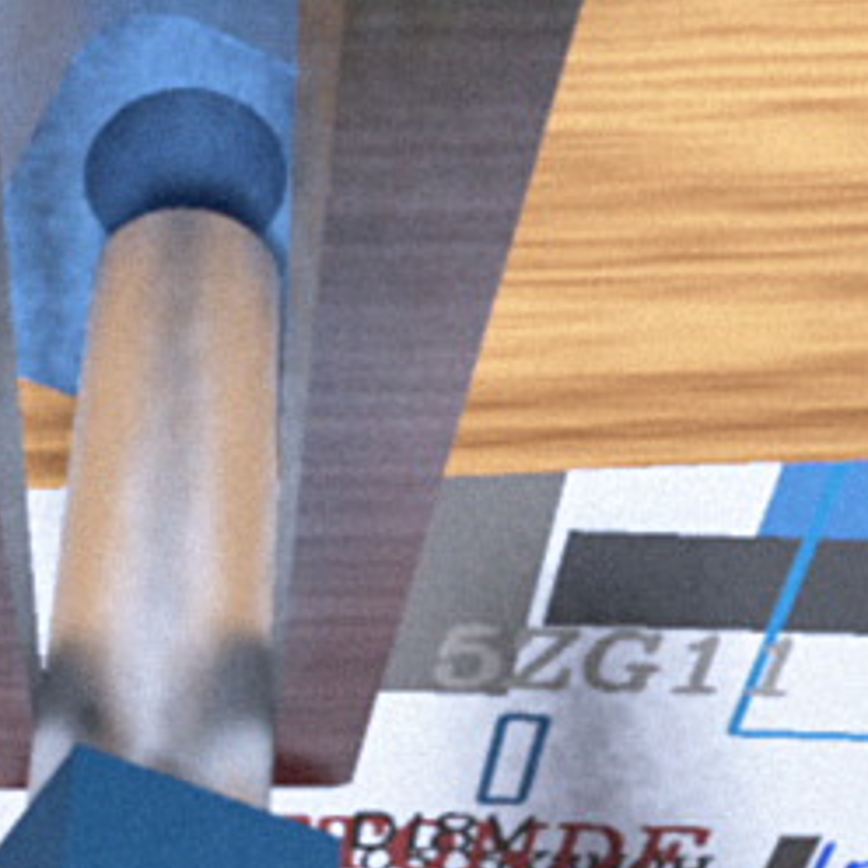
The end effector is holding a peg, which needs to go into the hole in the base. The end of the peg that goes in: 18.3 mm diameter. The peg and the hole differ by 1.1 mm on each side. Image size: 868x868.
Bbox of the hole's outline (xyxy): [83, 87, 286, 265]
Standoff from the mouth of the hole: 1.27 cm
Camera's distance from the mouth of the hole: 19.4 cm
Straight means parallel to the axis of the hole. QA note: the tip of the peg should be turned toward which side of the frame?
Left
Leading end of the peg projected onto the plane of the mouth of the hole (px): (184, 215)
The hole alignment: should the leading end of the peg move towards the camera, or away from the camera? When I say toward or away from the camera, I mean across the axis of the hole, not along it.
Towards
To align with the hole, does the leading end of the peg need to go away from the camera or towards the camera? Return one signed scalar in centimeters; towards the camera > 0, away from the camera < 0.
+0.41
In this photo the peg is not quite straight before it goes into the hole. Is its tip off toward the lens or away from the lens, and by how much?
Toward the lens, 2°
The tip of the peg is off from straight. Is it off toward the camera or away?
toward
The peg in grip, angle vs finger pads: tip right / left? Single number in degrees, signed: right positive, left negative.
+3
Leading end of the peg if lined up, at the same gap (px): (186, 252)
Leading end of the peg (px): (185, 288)
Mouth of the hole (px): (185, 179)
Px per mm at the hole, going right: 10.0
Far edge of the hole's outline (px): (186, 265)
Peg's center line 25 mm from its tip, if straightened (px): (187, 456)
